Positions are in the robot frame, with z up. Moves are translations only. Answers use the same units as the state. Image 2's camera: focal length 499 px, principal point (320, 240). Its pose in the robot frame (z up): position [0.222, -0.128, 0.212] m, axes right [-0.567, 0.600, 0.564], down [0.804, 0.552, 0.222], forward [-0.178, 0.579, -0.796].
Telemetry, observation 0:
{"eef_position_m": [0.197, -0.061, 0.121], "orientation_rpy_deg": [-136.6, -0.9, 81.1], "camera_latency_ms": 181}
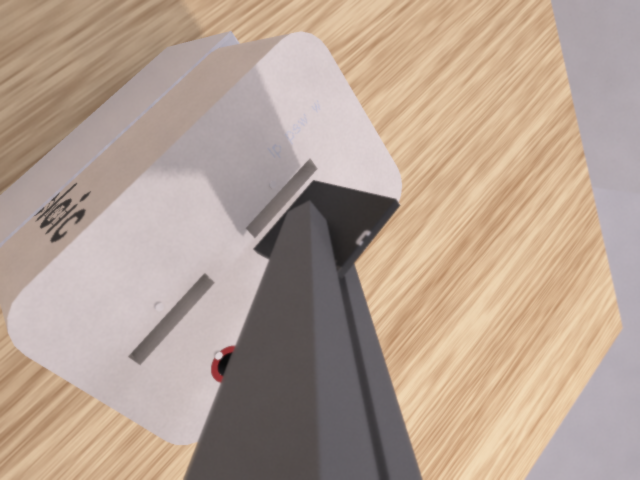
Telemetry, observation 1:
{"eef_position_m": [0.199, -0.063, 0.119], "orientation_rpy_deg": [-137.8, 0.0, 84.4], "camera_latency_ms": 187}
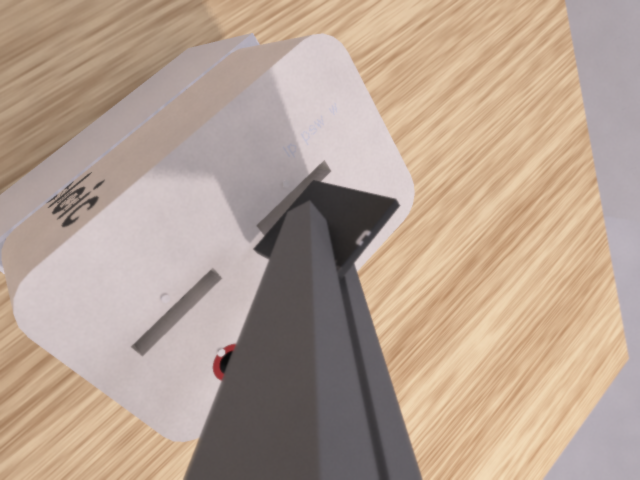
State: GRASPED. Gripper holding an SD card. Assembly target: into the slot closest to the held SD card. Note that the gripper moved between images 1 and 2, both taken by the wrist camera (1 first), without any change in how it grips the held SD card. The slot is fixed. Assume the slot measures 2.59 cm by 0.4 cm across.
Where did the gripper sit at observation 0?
[0.197, -0.061, 0.121]
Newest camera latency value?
187 ms
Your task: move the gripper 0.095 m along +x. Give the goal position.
[0.294, -0.063, 0.119]
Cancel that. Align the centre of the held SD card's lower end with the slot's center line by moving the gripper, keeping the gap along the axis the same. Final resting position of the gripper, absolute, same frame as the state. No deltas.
[0.193, -0.063, 0.119]
